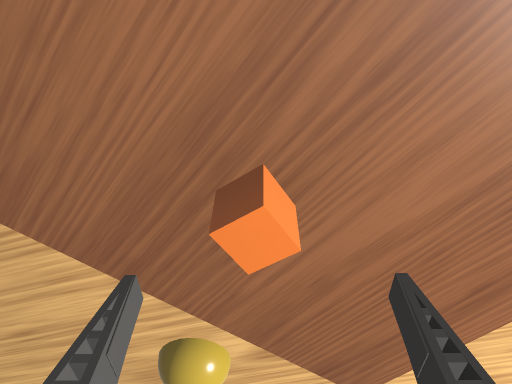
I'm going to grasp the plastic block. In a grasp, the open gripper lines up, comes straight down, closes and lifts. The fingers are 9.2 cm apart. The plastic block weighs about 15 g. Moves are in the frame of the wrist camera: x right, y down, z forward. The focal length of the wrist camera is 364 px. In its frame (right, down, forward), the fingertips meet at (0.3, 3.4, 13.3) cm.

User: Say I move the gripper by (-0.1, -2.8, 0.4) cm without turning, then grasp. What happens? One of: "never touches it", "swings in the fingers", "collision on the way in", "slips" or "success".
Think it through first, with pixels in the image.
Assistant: Open fingertips: (139, 211) and (383, 208)
Their height above the table: 1.7 cm
Way in: clear.
The fingers overlap it by 1.0 cm from their tips.
Width at the pads: 3.0 cm
Once gripped, the pads press on it about 10° from head-on.
Weight: about 15 g
Center of mass: (255, 218), 0.7 cm horizontally from the middle of where it's gripped
The pads can hold that.
Answer: success
